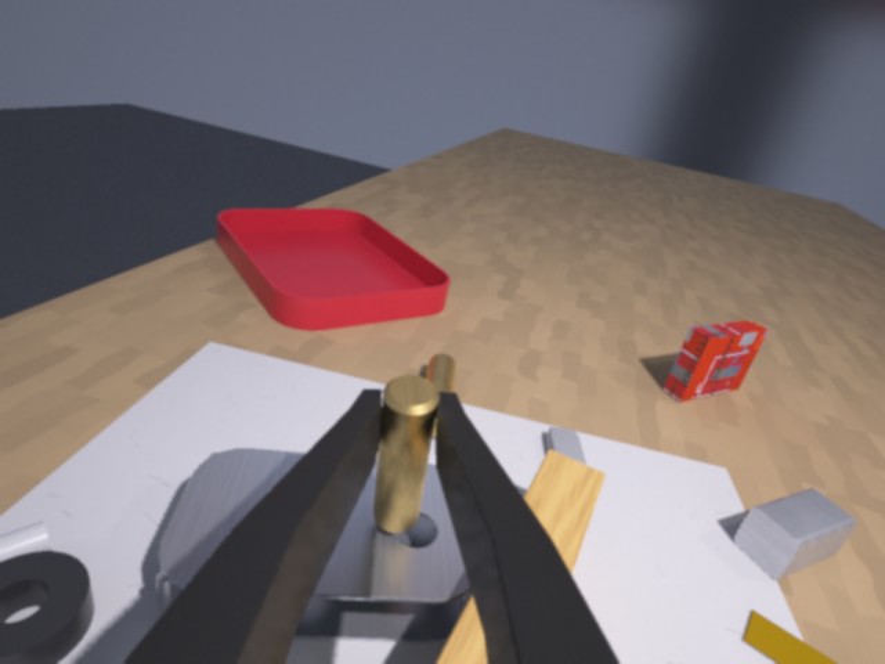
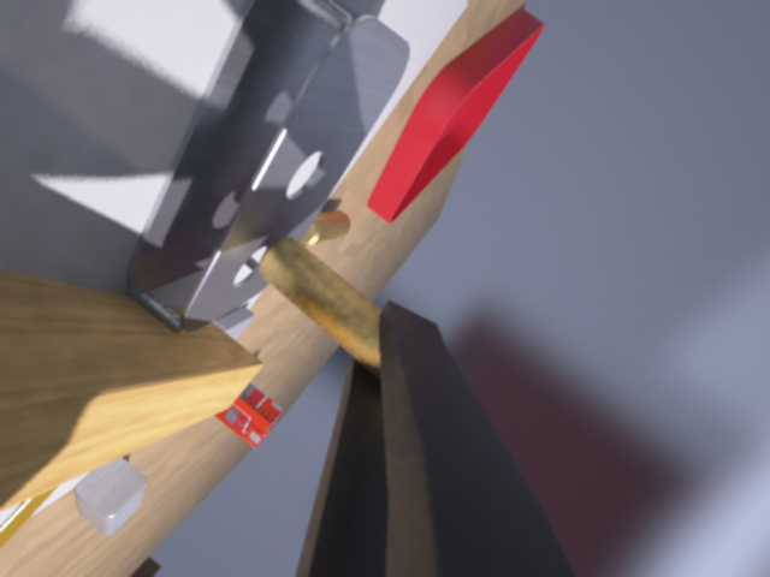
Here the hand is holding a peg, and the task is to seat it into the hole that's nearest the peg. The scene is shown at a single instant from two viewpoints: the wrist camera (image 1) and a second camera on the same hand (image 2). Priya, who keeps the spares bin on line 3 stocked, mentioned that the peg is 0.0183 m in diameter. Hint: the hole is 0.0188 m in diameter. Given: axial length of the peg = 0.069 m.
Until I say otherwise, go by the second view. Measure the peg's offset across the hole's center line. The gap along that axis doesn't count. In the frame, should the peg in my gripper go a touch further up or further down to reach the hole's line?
down
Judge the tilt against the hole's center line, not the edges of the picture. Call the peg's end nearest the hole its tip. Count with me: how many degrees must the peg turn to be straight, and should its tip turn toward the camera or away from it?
10 degrees, toward the camera.
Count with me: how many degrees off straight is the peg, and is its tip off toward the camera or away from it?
10 degrees, away from the camera.
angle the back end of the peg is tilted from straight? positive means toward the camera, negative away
+10°
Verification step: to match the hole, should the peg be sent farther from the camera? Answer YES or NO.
YES
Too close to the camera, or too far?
Too close.
